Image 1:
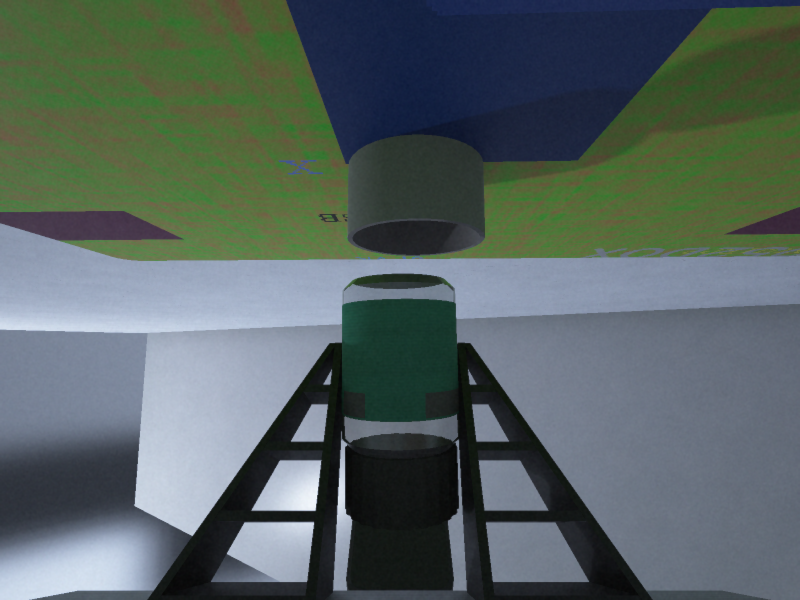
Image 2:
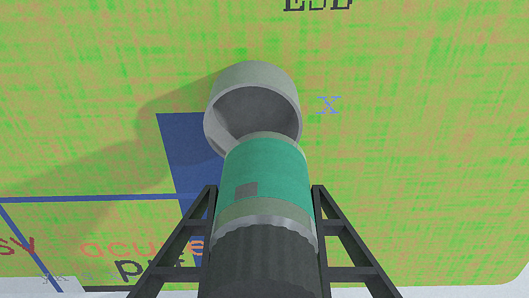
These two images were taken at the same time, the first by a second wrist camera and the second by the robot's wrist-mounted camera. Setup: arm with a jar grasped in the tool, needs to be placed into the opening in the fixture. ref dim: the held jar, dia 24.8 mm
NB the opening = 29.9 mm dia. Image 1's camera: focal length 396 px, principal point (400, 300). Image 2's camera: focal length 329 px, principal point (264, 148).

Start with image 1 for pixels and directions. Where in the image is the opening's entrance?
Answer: (415, 240)
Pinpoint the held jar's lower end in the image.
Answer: (398, 282)
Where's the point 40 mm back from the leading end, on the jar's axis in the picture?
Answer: (401, 470)
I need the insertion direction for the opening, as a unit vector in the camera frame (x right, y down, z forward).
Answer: [0.00, -0.99, 0.12]
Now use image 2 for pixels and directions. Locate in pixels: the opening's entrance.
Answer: (252, 128)
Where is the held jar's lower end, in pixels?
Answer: (265, 161)
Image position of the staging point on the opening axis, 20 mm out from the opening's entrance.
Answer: (250, 167)
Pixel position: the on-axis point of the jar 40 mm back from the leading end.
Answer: (263, 280)
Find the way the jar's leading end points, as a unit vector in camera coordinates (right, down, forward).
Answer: [0.01, -0.59, 0.80]
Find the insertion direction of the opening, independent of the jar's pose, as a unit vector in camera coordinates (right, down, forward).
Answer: [0.00, -0.59, 0.80]
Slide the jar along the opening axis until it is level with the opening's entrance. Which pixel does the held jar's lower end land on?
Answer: (265, 140)
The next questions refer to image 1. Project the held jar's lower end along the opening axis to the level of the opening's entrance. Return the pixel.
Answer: (398, 234)
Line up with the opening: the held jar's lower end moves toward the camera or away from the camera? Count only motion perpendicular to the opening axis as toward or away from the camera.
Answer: Away
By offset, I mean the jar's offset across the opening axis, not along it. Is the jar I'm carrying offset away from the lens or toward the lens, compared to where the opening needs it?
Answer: It's offset toward the lens.
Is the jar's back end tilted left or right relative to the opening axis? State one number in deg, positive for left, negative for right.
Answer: -1
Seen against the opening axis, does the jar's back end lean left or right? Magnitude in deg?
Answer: Right, 1°
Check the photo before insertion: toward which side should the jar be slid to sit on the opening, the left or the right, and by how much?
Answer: The right, 3.9 mm
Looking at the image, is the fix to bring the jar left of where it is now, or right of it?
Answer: The fix is to bring it right.
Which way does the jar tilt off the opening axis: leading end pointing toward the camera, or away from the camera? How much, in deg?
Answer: 0°
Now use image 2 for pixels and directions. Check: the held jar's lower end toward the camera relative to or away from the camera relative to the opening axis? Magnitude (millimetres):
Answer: Away, 4.8 mm
